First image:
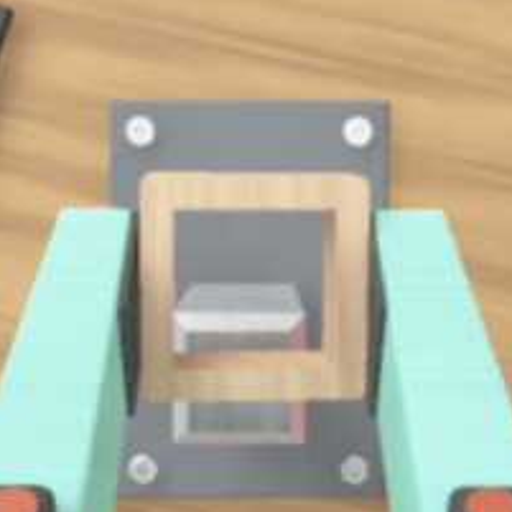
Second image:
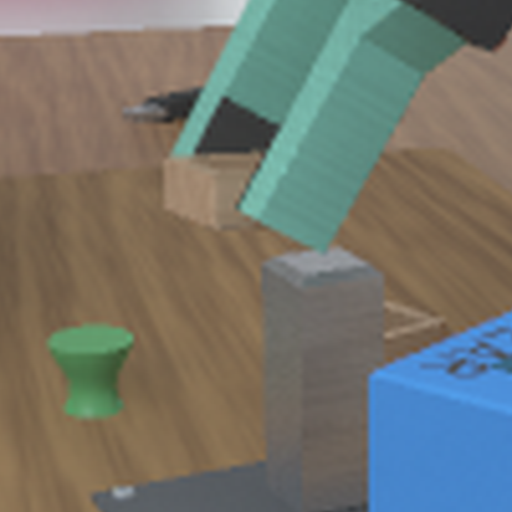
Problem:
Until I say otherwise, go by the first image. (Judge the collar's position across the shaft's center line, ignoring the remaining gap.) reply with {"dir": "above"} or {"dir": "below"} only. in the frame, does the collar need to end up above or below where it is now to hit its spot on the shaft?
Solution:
{"dir": "below"}
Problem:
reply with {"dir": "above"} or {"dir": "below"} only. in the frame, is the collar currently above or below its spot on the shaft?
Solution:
{"dir": "above"}
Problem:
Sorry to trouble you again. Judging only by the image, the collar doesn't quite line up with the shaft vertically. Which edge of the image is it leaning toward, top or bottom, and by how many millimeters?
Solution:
Top, 14 mm
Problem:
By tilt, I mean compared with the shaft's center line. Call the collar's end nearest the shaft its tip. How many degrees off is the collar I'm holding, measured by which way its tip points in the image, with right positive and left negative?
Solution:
-4°
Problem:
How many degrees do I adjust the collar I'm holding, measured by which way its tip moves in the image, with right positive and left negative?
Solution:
4°
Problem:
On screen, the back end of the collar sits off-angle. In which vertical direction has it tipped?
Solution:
Down
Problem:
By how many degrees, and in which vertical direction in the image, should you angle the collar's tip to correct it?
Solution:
3° down
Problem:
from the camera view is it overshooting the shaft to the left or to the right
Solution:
to the right
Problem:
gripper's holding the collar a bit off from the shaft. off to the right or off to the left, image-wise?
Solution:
to the right
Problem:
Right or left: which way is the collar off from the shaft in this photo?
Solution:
It's off to the right.
